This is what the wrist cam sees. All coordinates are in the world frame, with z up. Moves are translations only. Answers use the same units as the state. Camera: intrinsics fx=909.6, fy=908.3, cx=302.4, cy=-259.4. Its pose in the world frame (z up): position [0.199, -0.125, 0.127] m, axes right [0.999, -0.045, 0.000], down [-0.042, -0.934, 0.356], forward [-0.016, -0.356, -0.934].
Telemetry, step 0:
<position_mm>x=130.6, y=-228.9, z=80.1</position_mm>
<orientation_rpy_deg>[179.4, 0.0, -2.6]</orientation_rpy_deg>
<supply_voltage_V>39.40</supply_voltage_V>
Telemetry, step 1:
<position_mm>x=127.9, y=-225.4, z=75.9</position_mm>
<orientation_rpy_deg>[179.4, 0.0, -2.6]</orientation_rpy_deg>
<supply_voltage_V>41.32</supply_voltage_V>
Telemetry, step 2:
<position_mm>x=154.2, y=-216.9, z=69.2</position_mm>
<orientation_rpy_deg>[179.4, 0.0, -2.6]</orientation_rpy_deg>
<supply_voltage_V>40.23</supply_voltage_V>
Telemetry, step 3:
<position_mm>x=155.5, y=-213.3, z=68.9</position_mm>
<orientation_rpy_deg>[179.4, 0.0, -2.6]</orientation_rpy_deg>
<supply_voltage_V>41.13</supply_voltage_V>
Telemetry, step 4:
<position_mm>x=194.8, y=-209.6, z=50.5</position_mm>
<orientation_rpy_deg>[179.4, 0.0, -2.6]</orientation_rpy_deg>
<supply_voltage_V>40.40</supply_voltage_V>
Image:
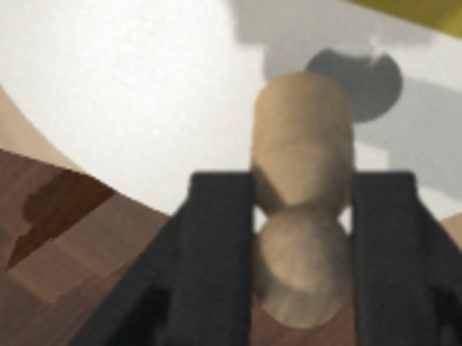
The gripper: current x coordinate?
194.8 mm
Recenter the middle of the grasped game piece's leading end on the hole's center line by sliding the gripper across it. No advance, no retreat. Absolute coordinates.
x=201.1, y=-209.3, z=50.5
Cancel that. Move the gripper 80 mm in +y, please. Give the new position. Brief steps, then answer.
Now at x=194.8, y=-209.6, z=50.5
Move by x=0.0, y=80.0, z=0.0
x: 194.8 + 0.0 = 194.8
y: -209.6 + 80.0 = -129.6
z: 50.5 + 0.0 = 50.5
Answer: x=194.8, y=-129.6, z=50.5
